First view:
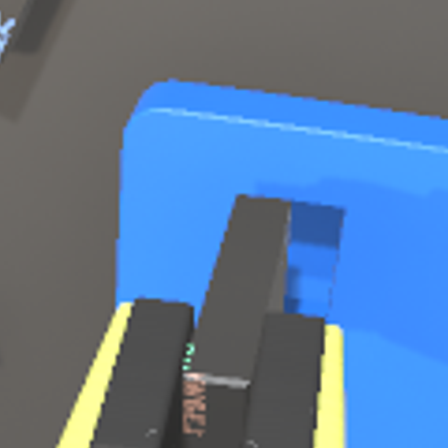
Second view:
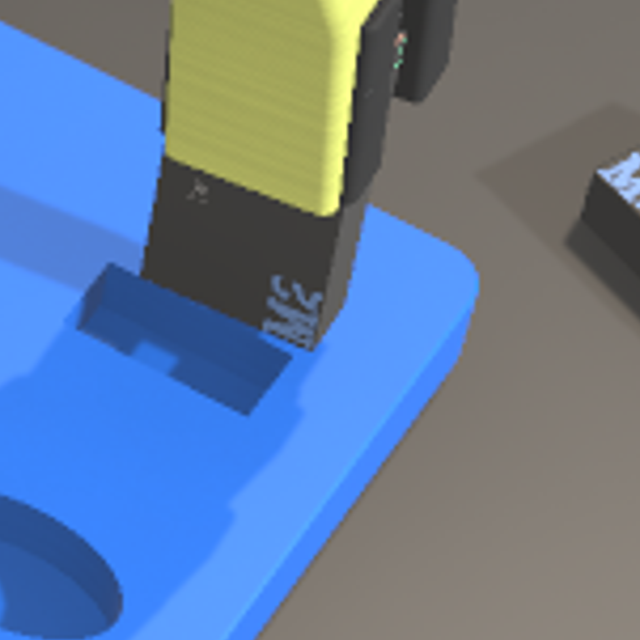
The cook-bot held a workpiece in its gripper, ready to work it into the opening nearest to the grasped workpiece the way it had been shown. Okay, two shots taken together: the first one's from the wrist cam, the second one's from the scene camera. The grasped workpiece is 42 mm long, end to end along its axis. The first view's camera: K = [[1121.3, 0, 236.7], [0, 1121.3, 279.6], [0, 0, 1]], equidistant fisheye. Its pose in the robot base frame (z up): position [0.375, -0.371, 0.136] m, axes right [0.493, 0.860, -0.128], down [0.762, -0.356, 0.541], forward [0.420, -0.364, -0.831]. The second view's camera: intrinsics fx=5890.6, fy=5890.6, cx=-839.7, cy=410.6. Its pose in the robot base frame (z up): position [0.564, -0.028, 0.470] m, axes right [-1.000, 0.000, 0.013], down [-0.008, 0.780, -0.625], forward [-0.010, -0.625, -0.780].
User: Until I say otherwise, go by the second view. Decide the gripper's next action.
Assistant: Twist the workpiece 3 degrees clockwise, as seen from its back end. Move the workpiece 5 mm to the left and 5 mm toward the viewer. Then push it straight in.
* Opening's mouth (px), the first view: (302, 265)
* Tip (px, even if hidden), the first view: (261, 252)
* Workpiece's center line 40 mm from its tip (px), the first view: (215, 431)
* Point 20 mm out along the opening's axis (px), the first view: (291, 341)
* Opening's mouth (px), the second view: (177, 338)
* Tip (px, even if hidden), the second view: (241, 294)
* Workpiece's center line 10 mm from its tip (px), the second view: (254, 230)
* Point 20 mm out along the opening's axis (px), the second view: (206, 215)
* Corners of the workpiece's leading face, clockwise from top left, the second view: (174, 238), (337, 309), (308, 351), (145, 279)
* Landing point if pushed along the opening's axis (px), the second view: (236, 315)
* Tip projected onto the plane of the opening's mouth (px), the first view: (263, 240)
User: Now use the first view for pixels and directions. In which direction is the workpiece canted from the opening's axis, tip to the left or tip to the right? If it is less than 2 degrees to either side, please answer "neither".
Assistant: neither
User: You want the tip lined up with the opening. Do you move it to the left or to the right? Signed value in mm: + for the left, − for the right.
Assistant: -7
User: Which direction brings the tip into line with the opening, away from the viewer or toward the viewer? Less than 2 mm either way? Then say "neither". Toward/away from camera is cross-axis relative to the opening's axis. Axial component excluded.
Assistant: Away
